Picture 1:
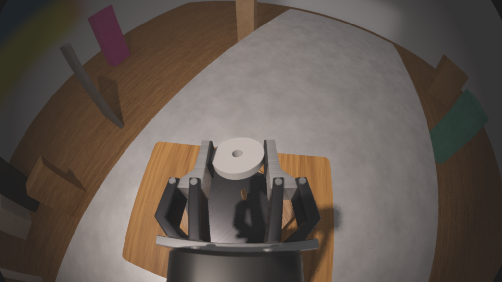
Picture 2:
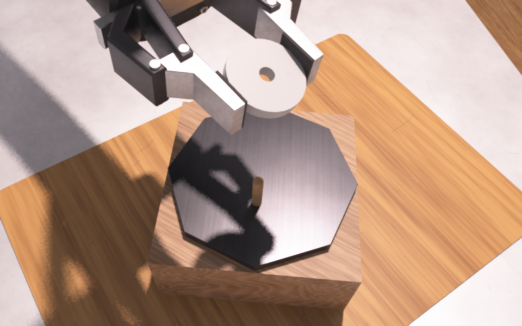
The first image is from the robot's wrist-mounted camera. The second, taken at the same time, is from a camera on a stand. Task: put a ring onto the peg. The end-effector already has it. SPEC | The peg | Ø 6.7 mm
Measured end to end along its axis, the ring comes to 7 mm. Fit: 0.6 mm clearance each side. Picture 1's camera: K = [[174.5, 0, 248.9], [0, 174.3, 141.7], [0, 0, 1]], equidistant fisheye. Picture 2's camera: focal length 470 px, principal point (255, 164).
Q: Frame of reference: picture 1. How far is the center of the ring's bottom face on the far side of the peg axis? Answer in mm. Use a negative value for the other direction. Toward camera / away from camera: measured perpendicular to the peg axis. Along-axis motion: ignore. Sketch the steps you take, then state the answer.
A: Picture 1: lower end at (238, 159), peg at (243, 191)
Picture 2: lower end at (262, 81), peg at (258, 180)
Let g be the gap along the axis, d the offset away from picture 1's camera, and s the offset to the right in picture 1
s ≈ 0.3 mm
In picture 1 it looks 23.9 mm out along the axis: 0.3 g + 0.95 d = 23.9
In picture 2 it looks 45.9 mm out along the axis: 0.53 g - 0.5 d - 0.69 s = 45.9
Solving: g = 85.3 mm, d = -1.8 mm
Final answer: -1.8
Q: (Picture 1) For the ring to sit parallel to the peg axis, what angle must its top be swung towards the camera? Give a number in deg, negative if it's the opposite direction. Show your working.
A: If it were straight, the ring would be seen about 28° from end-on
It's seen about 47° from end-on
Its top leans 47 - 28 = 19° farther from the camera, so its lower end points closer to the camera
Final answer: 19
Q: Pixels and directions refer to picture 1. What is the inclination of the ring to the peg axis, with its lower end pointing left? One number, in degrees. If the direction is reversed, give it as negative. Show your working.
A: Lower end at (238, 159)
10 mm back along its center line: (236, 149)
If it were straight, that would be at (237, 153)
The difference has a component of 0.6 px left
At about 1.43 px/mm, that's 0.6 / 1.43 = 0.4 mm
Its top leans asin(0.4 / 10) = 2° that way, so its lower end points right
Final answer: -2
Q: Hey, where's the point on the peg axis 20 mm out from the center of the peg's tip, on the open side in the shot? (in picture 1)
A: (242, 186)
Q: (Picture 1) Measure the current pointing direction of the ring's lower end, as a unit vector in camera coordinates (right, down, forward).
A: [0.11, 0.78, 0.62]
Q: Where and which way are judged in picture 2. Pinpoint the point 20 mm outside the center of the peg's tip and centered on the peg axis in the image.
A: (259, 162)
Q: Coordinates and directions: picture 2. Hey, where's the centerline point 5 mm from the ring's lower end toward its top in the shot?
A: (265, 76)
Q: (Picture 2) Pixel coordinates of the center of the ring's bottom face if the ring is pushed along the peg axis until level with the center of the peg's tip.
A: (256, 178)
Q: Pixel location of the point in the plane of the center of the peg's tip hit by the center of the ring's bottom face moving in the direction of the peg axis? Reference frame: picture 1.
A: (243, 193)
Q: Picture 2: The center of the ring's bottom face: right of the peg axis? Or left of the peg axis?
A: Left
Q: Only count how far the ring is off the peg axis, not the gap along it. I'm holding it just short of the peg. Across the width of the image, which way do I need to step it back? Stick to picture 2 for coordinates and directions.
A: To the right.
